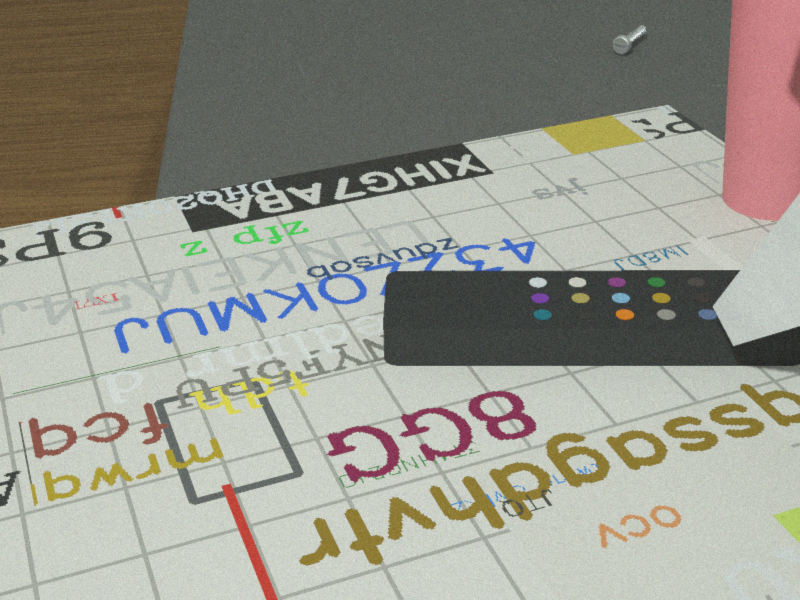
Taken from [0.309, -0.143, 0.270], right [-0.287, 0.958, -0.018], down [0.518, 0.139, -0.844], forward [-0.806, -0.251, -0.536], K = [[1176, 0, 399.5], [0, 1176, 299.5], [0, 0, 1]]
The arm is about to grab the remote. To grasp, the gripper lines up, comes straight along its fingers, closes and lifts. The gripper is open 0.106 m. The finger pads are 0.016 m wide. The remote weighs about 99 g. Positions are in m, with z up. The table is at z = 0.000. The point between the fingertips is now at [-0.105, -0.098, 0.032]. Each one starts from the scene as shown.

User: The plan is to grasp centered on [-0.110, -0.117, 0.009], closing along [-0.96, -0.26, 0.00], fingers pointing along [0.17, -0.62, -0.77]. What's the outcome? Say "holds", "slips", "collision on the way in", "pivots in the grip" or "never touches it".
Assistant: holds

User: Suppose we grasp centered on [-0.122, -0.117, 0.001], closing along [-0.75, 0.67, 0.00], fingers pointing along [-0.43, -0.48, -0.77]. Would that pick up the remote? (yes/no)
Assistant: no

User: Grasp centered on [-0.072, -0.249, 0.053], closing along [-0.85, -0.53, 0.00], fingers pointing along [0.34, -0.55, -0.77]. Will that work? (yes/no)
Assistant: no

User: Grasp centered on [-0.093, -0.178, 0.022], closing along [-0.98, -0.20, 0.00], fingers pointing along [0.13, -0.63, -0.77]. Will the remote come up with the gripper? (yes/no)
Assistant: no

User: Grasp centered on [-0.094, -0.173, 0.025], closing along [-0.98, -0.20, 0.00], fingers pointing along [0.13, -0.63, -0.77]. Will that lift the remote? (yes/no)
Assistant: no
